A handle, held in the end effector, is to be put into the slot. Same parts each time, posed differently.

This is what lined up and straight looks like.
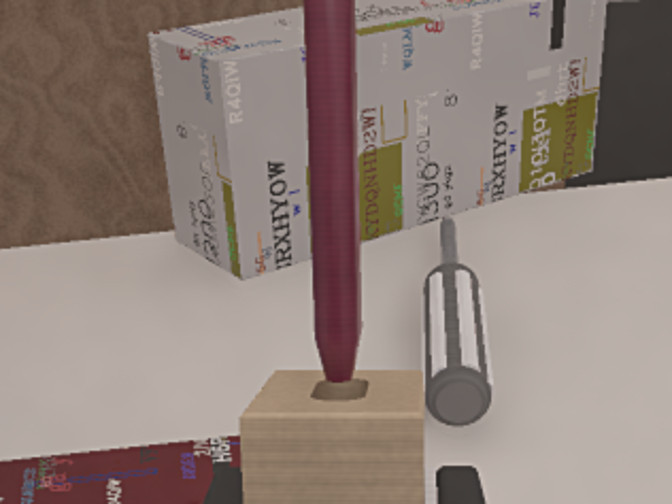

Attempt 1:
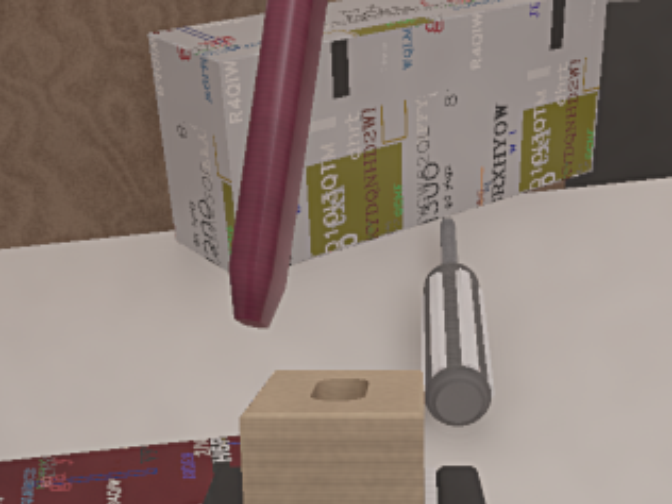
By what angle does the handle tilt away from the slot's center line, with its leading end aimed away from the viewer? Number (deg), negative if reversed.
-12.9
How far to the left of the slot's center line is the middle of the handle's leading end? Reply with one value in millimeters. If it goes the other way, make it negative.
8

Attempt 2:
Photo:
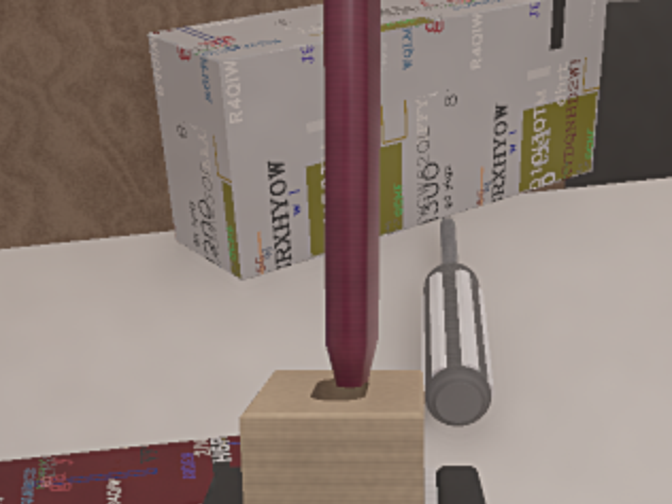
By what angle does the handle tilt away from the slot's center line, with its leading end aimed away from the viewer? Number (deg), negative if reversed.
-2.0
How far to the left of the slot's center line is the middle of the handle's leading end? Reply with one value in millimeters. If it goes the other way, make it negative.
-1

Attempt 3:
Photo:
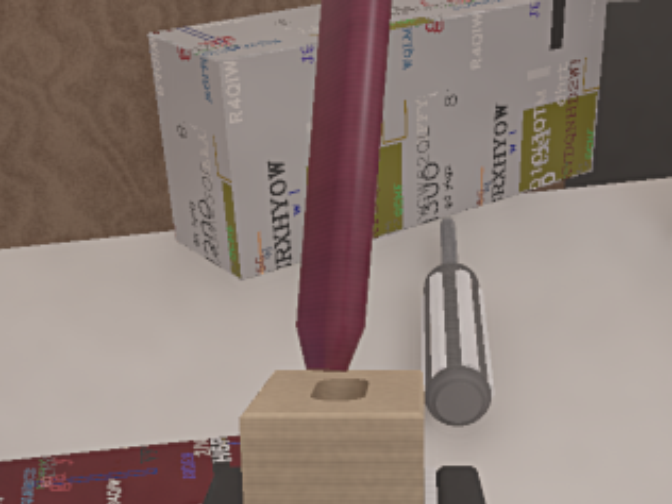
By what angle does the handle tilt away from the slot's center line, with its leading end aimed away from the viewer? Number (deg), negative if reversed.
-12.1
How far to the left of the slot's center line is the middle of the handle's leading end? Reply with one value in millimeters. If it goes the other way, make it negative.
1

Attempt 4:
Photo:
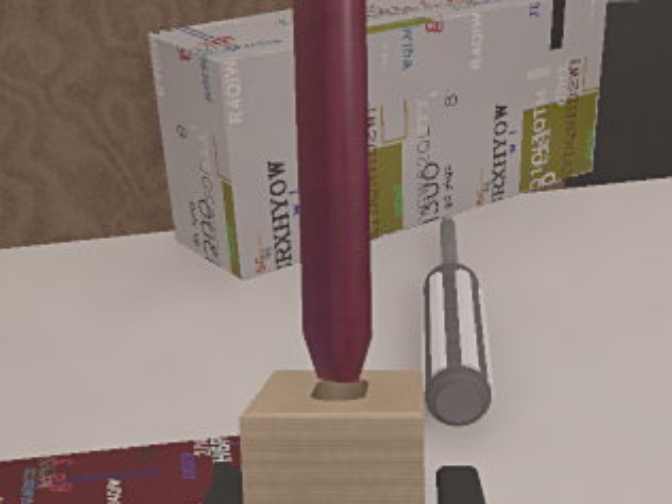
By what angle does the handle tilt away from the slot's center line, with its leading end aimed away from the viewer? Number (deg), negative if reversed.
-5.3
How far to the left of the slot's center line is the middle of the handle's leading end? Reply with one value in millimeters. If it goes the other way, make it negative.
0
